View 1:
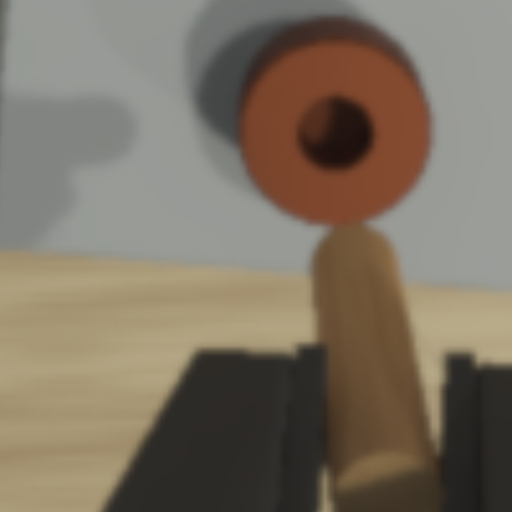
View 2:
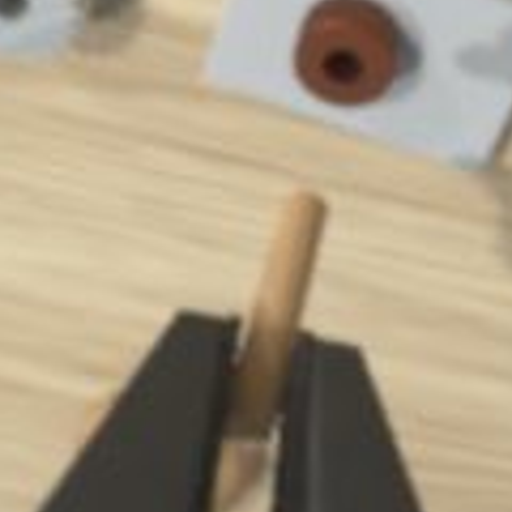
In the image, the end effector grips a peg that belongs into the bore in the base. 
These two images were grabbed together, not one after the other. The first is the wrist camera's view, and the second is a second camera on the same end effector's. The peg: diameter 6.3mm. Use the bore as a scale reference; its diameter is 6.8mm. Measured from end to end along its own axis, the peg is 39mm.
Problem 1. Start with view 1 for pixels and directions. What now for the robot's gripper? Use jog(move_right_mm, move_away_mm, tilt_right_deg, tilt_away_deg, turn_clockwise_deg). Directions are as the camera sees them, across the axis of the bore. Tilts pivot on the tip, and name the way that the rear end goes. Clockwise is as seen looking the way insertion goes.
jog(0.0, -0.1, 0, 0, 0)
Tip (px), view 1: (354, 266)
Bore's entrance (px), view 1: (335, 133)
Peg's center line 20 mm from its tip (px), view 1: (369, 373)
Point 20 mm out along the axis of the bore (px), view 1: (345, 203)
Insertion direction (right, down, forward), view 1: [-0.03, -0.12, 0.99]
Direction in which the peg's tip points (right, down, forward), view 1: [-0.03, -0.13, 0.99]
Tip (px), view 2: (305, 207)
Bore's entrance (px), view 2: (343, 67)
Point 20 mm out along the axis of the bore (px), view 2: (322, 144)
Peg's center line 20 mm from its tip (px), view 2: (278, 311)
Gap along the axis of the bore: 0.034 m
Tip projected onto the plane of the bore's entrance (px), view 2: (343, 66)
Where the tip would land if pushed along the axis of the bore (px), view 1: (335, 135)
